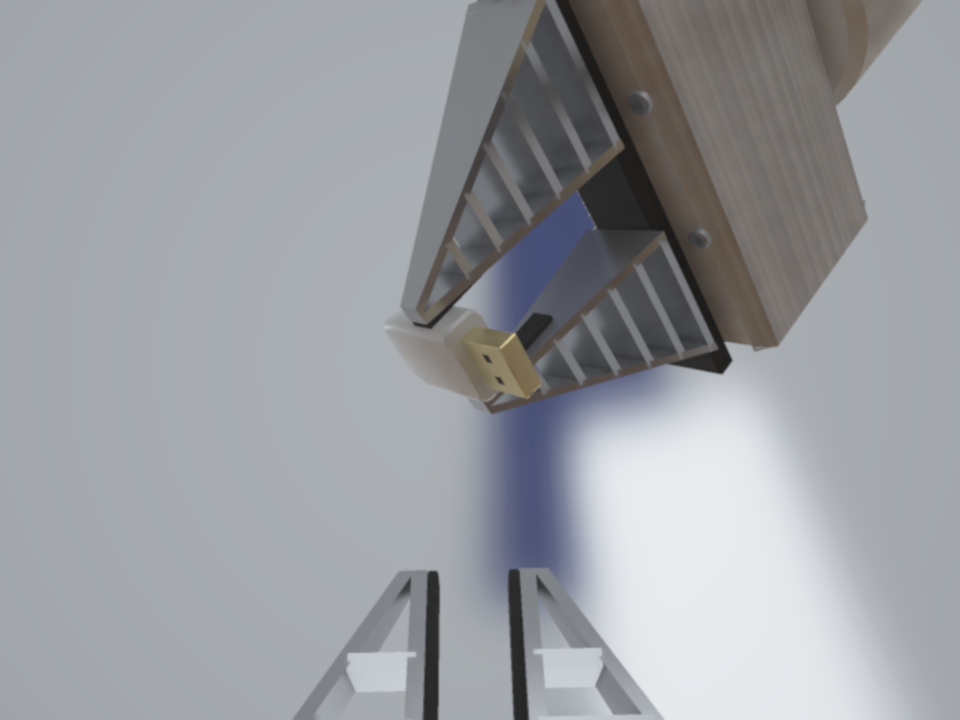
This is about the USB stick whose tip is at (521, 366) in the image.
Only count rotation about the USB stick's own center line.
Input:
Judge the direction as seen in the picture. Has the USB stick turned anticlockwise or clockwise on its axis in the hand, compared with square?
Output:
clockwise

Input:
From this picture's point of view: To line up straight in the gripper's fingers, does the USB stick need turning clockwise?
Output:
no
